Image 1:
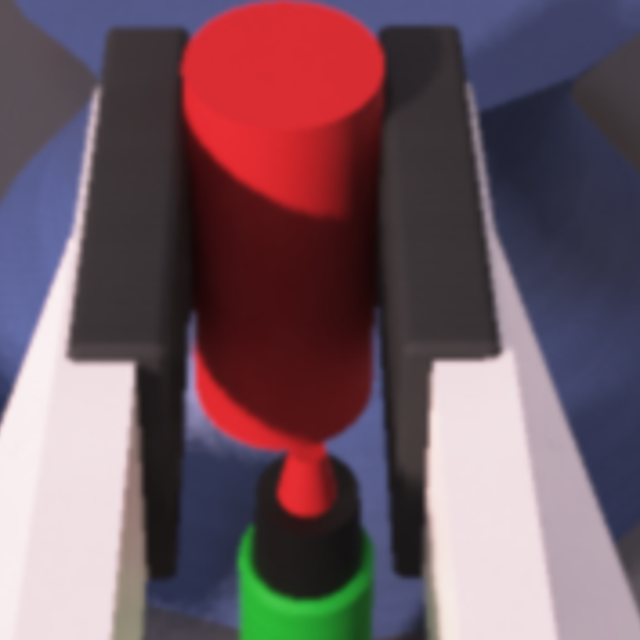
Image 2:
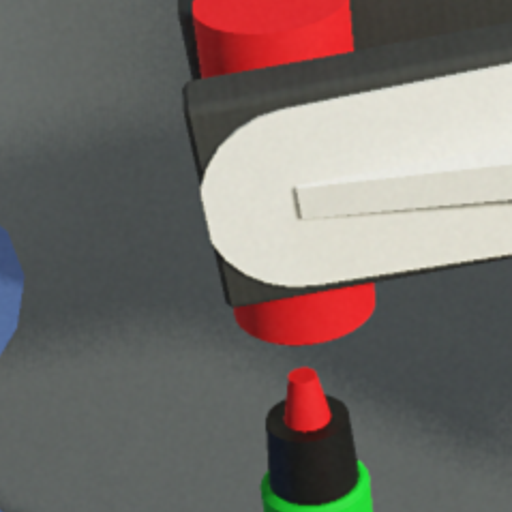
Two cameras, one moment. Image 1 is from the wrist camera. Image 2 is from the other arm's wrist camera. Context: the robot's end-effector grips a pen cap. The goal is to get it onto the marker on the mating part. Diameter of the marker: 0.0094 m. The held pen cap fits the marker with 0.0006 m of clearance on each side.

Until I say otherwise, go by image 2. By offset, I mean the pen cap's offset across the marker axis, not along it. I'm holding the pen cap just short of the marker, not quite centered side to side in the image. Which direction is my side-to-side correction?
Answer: Leftward.

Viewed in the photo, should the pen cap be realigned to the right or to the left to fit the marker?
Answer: Left

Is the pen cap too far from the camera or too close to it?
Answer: Too close to the camera, by 1.8 mm.

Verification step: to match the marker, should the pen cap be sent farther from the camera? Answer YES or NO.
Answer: YES

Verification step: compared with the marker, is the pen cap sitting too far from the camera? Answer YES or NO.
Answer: NO
